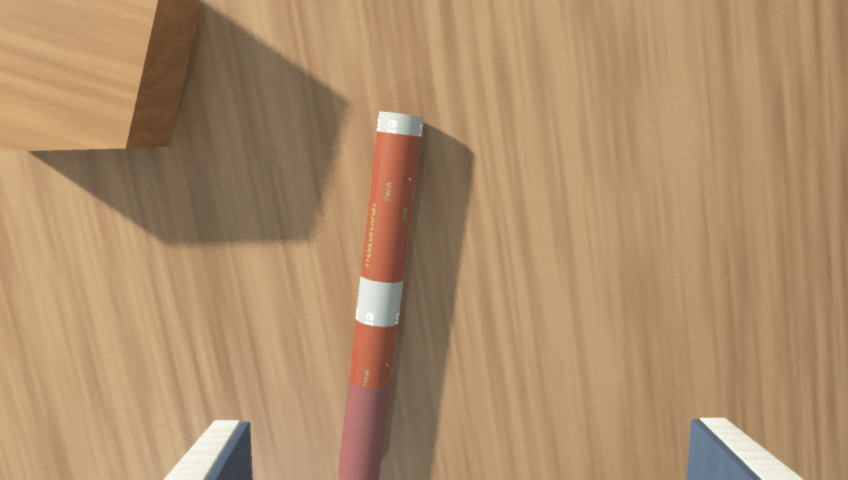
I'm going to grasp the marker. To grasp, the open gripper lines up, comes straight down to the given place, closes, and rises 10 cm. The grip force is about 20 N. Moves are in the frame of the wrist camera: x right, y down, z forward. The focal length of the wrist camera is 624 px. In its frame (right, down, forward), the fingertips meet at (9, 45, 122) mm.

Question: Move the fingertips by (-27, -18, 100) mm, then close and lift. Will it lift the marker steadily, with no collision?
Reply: No
